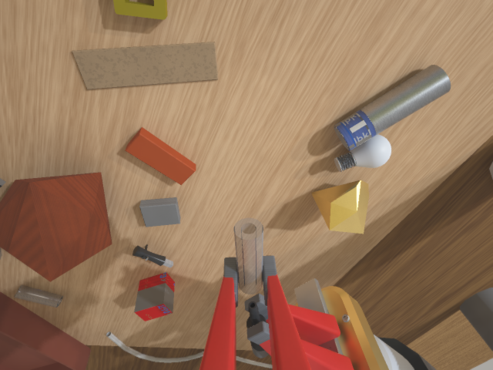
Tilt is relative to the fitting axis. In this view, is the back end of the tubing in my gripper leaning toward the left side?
No
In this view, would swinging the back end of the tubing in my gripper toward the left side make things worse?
No
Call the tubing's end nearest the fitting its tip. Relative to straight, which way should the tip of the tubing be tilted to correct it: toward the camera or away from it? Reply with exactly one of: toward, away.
toward
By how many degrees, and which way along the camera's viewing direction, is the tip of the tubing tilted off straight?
2° away from the camera
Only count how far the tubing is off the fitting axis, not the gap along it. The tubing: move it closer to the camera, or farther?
Farther
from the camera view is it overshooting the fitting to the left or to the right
to the right
